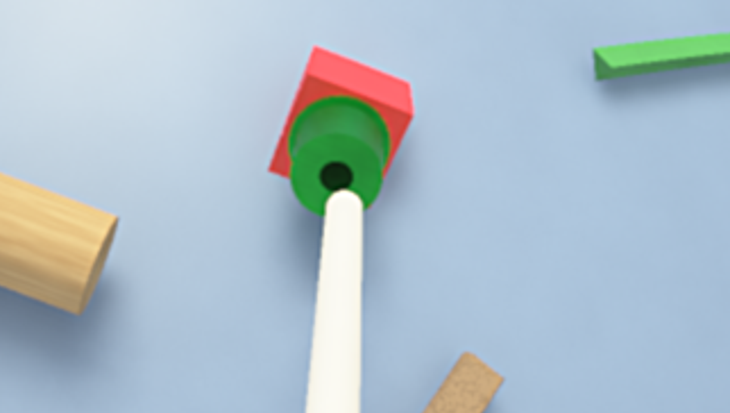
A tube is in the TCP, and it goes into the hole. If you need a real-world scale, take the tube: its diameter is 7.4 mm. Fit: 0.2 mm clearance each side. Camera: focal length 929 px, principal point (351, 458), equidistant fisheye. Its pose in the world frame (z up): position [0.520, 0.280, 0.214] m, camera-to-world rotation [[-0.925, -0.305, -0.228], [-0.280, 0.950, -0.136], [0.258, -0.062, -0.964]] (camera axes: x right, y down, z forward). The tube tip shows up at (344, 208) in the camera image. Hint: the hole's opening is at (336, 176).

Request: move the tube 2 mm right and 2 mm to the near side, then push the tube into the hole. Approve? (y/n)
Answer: No. That move goes the wrong way. Tilt the tube's rear end 3° to the far side, pivoting on its tip. Shift the tube 2 mm left and 2 mm to the near side. Then push it straight in.
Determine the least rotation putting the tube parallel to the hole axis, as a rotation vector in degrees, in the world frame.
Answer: [-3, -1, 1]
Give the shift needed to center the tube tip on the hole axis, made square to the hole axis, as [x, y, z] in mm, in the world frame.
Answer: [2.6, -0.6, 0.6]
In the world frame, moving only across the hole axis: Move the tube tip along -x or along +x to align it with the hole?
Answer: +x
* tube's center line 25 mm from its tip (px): (341, 256)
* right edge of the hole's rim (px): (353, 178)
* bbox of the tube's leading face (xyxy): [326, 191, 361, 224]
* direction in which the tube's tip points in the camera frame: [0.01, -0.59, 0.80]
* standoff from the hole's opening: 13 mm
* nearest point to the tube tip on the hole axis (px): (334, 200)
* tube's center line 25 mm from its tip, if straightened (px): (340, 262)
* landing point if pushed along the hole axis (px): (345, 184)
